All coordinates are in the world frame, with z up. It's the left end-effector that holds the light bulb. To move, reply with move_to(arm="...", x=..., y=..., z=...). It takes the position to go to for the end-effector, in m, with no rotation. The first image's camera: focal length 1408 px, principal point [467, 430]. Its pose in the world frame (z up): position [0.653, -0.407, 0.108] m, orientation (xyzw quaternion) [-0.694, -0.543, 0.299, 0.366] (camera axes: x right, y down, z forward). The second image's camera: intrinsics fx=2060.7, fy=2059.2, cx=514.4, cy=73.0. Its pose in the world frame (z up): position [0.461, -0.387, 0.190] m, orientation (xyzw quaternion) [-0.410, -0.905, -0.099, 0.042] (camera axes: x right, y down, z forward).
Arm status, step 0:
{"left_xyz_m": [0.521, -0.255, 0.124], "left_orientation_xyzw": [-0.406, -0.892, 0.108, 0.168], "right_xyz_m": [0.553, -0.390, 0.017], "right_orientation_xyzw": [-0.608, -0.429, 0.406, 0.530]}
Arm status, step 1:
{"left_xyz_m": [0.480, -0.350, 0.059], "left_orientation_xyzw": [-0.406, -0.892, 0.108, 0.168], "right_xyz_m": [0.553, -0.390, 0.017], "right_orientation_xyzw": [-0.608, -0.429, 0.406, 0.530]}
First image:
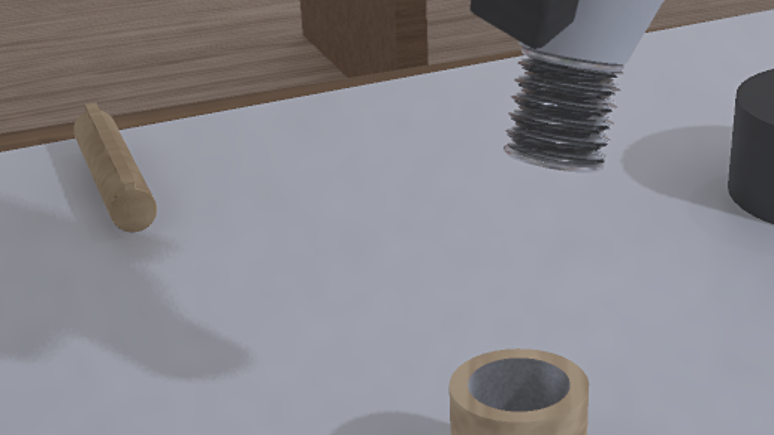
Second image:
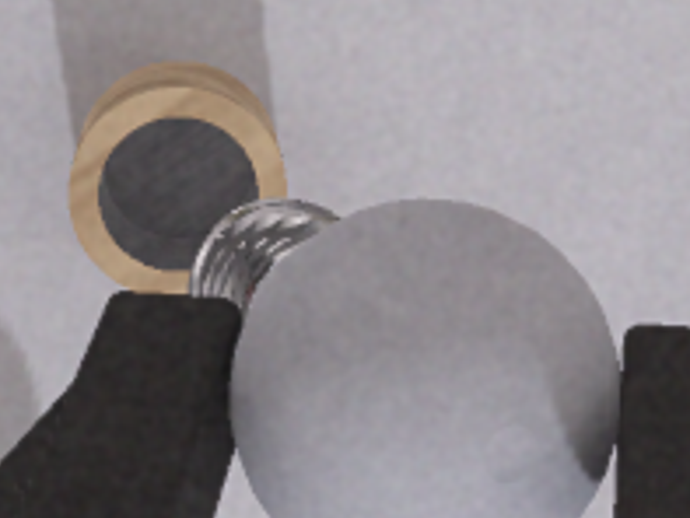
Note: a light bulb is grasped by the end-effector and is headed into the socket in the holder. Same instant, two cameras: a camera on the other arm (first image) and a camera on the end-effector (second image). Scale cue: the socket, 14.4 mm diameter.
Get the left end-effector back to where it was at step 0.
move_to(arm="left", x=0.521, y=-0.255, z=0.124)

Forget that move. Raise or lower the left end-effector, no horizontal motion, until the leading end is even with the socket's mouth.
move_to(arm="left", x=0.480, y=-0.350, z=0.028)

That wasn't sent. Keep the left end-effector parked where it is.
move_to(arm="left", x=0.480, y=-0.350, z=0.059)
